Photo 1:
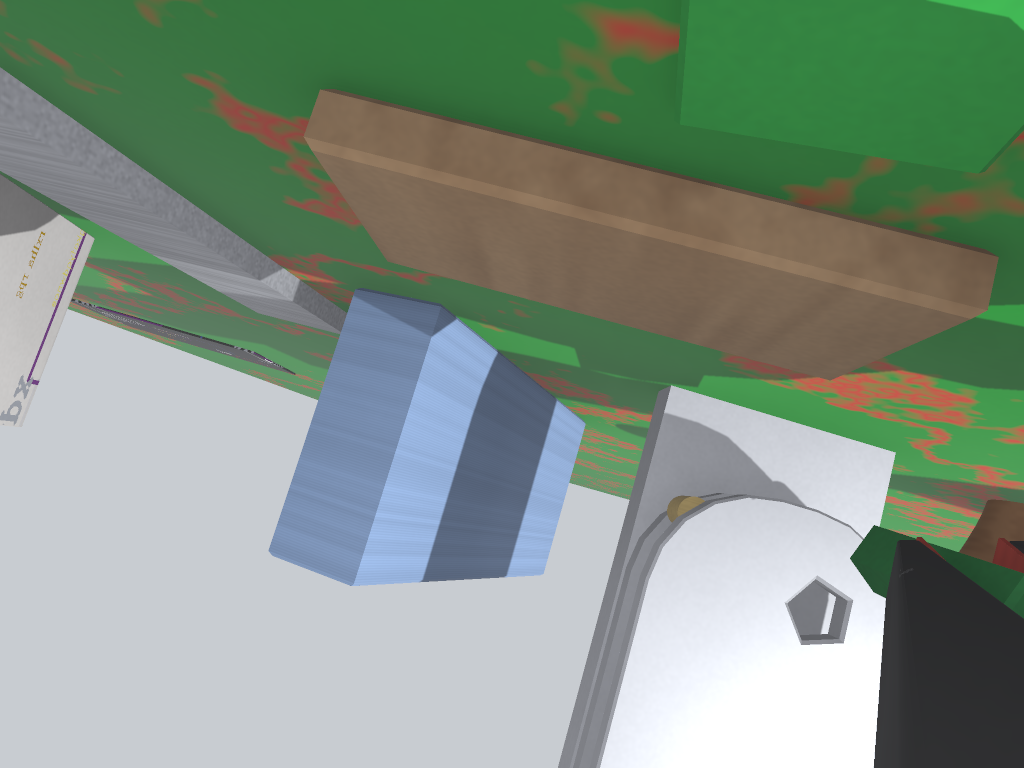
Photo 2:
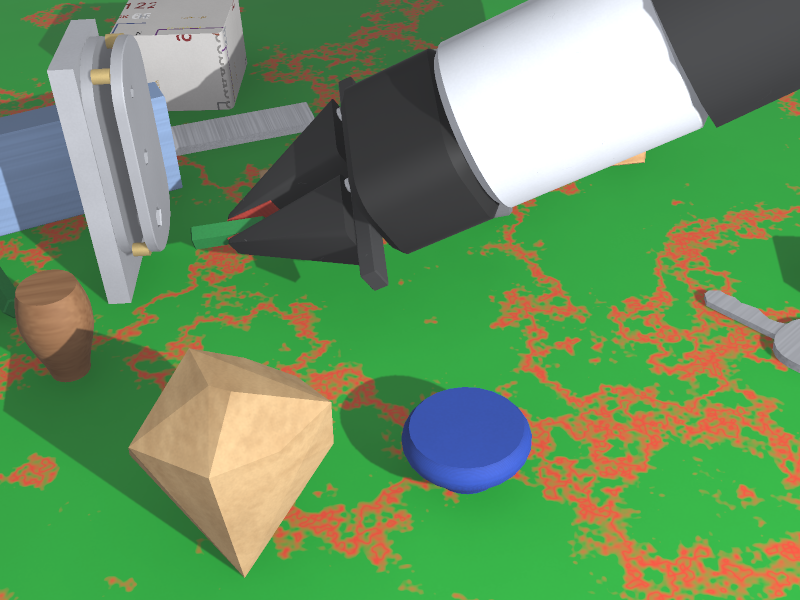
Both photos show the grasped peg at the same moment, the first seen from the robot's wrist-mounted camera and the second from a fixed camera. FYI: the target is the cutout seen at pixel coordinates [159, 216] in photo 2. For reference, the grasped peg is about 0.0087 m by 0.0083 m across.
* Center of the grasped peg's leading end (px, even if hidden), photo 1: x=882, y=557
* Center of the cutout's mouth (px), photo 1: x=820, y=613
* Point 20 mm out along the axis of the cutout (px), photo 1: x=901, y=644
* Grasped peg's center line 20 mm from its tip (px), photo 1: x=986, y=599
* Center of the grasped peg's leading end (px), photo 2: x=193, y=237
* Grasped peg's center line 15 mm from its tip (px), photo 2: x=232, y=231
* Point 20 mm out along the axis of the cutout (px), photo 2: x=213, y=213
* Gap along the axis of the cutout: 11.1 mm
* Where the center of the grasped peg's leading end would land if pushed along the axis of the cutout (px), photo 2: x=163, y=239
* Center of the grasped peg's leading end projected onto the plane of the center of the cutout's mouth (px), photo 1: x=839, y=549

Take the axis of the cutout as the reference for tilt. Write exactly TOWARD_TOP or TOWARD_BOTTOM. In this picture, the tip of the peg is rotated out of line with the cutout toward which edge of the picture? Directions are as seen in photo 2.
TOWARD_BOTTOM

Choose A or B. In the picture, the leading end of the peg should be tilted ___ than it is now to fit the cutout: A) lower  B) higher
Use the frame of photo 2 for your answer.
B

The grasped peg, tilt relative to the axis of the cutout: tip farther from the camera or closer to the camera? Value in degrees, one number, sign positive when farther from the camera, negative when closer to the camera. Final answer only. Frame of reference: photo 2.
3.4

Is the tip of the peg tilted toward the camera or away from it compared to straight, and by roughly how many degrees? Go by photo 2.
Away from the camera, 3.4°

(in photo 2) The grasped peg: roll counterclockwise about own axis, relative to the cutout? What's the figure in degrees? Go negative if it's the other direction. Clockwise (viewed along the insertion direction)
15.8

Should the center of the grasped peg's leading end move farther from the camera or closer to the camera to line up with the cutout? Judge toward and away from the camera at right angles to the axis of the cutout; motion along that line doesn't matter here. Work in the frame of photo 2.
Closer

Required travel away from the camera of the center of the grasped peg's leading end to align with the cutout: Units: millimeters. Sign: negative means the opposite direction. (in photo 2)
-4.6

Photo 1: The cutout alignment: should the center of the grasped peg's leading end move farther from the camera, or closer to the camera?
Closer

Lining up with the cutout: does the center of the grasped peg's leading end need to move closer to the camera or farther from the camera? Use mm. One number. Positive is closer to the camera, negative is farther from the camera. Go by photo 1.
0.8
